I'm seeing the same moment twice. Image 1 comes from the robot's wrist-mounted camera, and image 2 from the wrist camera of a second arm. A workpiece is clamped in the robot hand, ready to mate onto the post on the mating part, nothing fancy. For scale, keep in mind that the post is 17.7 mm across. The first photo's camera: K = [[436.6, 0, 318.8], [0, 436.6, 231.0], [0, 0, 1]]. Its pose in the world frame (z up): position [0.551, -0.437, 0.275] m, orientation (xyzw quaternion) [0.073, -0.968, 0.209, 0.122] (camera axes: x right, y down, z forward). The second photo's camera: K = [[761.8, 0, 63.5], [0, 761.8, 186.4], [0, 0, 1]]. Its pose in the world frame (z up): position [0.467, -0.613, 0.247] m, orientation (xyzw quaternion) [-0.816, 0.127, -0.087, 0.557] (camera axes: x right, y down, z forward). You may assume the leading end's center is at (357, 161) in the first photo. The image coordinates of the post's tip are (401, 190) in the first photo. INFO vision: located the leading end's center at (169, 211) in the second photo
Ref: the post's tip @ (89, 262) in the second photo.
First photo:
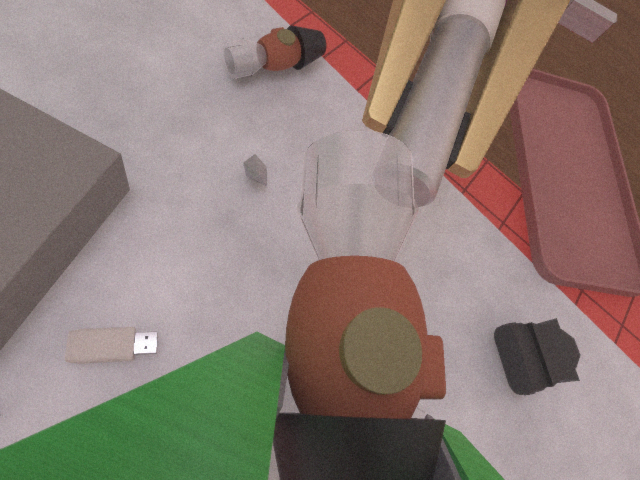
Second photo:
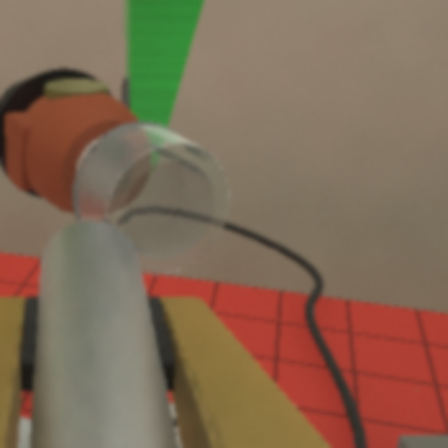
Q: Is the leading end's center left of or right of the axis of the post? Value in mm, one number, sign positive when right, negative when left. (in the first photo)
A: -13.1

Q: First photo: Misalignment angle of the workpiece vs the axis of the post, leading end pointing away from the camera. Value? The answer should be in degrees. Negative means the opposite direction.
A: -5

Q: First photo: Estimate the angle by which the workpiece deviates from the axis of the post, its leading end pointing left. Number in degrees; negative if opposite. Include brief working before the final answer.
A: Leading end at (357, 161)
50 mm back along its center line: (355, 381)
If it were straight, that would be at (266, 356)
The difference has a component of 92.4 px right
At about 5.23 px/mm, that's 92.4 / 5.23 = 17.7 mm
Its tail end leans asin(17.7 / 50) = 21° that way, so its leading end points left
=> 21

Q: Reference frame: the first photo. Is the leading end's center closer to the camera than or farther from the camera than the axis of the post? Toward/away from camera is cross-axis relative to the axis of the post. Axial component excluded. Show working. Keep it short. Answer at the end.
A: The first photo: leading end at (357, 161), post at (401, 190)
The second photo: leading end at (169, 211), post at (89, 262)
Let g be the gap along the axis, d the offset away from the first photo's camera, and s the offset to the right in the first photo
s ≈ -13.1 mm
In the first photo it looks -2.8 mm out along the axis: 0.81 g + 0.58 d + 0.04 s = -2.8
In the second photo it looks 8.4 mm out along the axis: 0.44 g - 0.87 d + 0.22 s = 8.4
Solving: g = 4.8 mm, d = -10.6 mm
=> Closer
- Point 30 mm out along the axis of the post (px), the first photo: (363, 288)
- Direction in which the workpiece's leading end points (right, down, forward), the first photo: [0.04, -0.93, 0.38]
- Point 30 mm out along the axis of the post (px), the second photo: (85, 202)
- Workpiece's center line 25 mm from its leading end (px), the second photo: (112, 171)
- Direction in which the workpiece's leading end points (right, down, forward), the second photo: [0.36, 0.31, -0.88]
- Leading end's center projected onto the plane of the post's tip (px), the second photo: (172, 220)
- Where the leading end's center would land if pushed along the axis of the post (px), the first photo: (363, 146)
